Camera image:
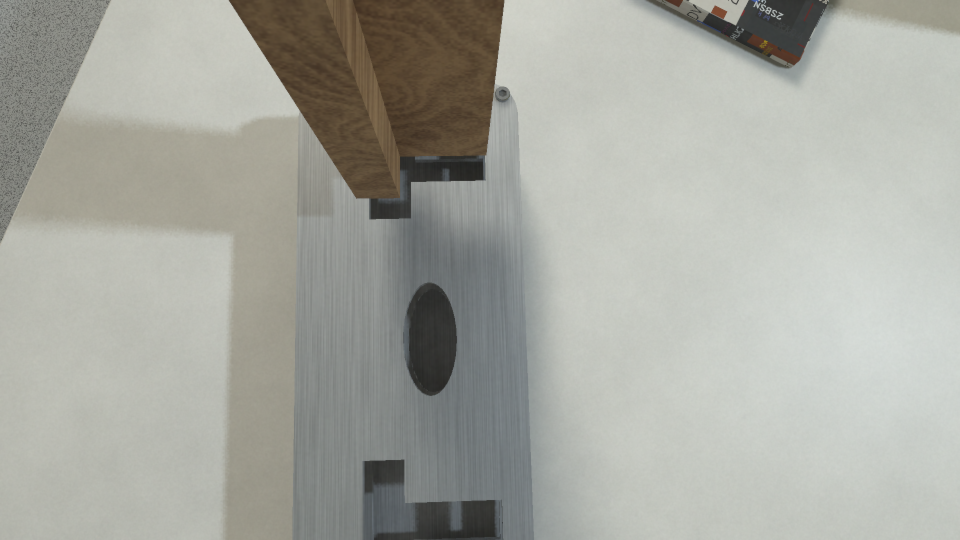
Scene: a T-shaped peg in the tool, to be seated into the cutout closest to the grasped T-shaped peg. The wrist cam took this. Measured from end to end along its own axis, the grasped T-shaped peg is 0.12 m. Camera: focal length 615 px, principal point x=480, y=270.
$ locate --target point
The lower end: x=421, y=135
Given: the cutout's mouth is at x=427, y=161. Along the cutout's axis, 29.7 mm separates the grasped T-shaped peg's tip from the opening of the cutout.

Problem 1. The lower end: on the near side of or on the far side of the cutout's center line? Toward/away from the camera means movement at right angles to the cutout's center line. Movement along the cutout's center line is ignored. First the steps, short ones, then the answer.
Lower end at x=421, y=135, cutout at x=427, y=161
Gap along the axis ≈ 29.7 mm
Pushed straight in, it lands at x=427, y=164
Its miss has a component of 3.3 px to the near side
Scale that way ≈ 2.65 px/mm
Offset = 3.3 / 2.65 = 1.2 mm
=> Near side
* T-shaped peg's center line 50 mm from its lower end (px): x=407, y=57
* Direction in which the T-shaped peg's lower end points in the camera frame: [-0.03, 0.15, 0.99]
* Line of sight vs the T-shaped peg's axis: 21°
